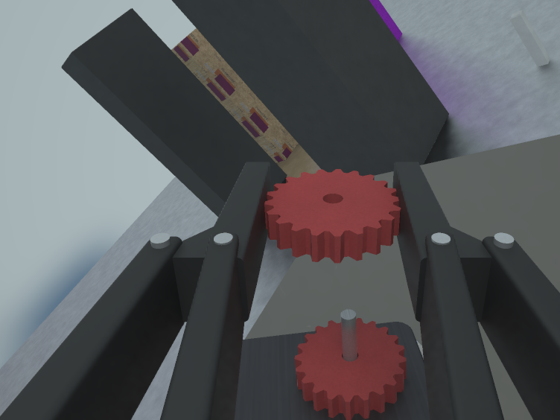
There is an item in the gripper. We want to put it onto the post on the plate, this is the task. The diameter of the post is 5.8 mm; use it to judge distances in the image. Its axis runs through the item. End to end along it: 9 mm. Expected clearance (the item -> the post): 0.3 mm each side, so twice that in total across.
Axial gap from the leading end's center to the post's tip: 43.6 mm
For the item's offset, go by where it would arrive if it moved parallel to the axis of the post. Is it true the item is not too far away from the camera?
Yes
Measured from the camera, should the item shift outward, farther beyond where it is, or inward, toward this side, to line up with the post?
Outward
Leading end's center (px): (332, 222)
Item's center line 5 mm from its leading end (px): (332, 209)
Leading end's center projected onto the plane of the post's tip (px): (338, 329)
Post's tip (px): (348, 314)
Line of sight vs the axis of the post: 50°
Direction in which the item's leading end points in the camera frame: [0.00, 0.91, 0.42]
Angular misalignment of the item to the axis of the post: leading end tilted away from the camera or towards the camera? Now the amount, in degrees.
Away, 2°
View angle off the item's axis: 58°
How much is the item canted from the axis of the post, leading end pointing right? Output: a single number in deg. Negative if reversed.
-3
